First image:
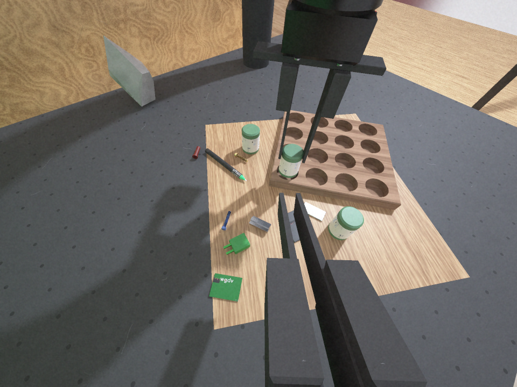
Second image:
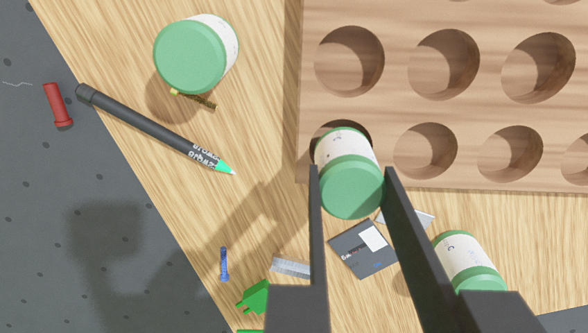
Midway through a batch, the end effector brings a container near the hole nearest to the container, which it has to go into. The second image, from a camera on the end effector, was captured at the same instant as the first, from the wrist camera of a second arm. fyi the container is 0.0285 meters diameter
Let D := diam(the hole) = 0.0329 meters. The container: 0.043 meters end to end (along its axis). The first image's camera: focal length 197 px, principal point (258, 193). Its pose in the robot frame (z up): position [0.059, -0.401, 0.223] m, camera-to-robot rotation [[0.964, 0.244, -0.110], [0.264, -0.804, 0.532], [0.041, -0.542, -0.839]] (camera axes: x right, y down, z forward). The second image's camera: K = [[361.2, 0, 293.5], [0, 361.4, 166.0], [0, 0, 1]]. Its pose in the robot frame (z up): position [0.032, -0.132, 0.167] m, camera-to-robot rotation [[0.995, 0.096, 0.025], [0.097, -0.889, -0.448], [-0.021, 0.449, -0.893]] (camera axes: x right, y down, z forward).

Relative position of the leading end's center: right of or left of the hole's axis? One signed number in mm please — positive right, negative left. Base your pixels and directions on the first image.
0.5
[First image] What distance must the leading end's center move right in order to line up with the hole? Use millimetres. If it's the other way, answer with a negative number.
-0.5
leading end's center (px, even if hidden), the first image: (287, 171)
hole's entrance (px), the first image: (287, 171)
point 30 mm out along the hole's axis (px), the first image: (291, 157)
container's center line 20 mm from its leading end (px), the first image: (290, 162)
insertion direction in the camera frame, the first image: [-0.04, 0.54, 0.84]
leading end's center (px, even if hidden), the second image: (341, 151)
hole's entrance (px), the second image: (340, 149)
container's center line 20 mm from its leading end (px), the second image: (346, 169)
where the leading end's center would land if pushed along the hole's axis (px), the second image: (341, 150)
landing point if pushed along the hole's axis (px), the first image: (287, 171)
